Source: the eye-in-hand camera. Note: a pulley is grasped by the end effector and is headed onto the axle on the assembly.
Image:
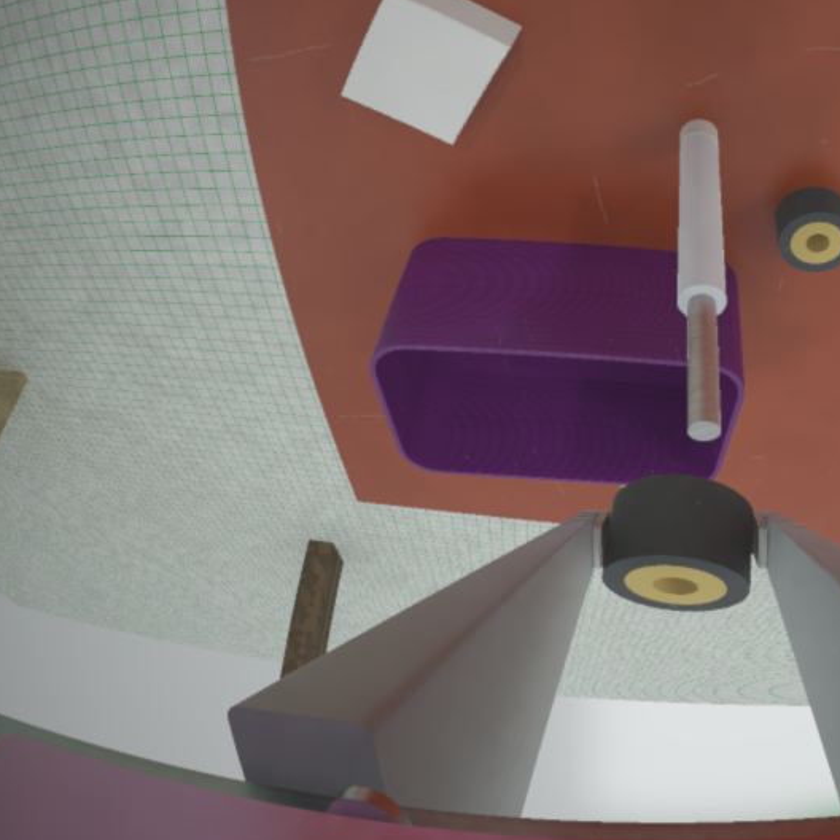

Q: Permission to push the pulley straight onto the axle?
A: No. Tilt the pulley's rear end 5 degrees to the right, pivoting on its leading end. Shift the pulley 5.1 mm to the right and 0.7 mm further from the camera. Then slide it straight on.
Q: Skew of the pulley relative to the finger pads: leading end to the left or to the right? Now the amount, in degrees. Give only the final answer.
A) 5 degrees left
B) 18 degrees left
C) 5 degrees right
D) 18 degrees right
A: C
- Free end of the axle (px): [704, 431]
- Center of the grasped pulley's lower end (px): [683, 509]
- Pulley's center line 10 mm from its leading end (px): [679, 549]
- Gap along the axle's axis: 21.9 mm
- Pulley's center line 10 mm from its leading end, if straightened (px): [683, 549]
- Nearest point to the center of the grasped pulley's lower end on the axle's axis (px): [705, 510]
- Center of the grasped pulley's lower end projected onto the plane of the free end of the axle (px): [683, 429]
